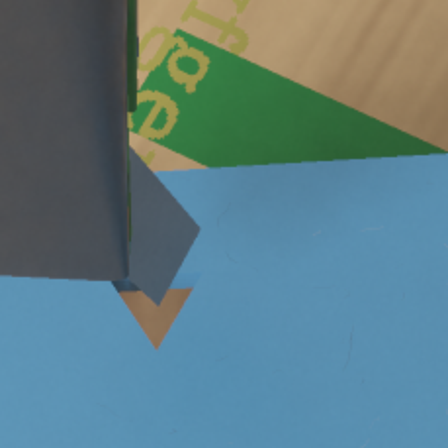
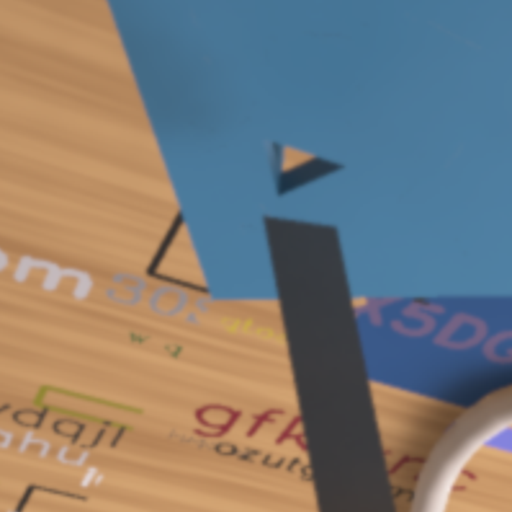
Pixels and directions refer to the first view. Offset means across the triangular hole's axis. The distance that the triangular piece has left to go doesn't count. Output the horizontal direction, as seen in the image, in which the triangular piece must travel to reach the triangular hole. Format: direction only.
left
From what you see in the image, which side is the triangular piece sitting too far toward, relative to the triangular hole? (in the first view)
The right
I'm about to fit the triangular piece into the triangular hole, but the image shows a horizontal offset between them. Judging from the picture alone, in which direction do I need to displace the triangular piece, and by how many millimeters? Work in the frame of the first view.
Left, 1.5 mm.
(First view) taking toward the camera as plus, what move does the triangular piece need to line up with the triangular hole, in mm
-1.0 mm
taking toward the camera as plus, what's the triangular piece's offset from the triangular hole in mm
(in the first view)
+1.0 mm
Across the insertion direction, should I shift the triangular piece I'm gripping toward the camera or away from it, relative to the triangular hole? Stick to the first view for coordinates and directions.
I should shift it away from the camera.
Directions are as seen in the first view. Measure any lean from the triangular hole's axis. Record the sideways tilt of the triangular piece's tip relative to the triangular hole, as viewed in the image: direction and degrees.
Right, 8°
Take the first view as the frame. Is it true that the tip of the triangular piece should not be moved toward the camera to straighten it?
No
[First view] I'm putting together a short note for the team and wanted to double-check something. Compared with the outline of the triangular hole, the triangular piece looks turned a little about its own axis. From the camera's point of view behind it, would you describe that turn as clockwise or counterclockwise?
Clockwise
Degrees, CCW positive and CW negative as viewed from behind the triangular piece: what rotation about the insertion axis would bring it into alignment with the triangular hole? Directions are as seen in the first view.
3°
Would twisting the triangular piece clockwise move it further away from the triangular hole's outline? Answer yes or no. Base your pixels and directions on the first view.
Yes
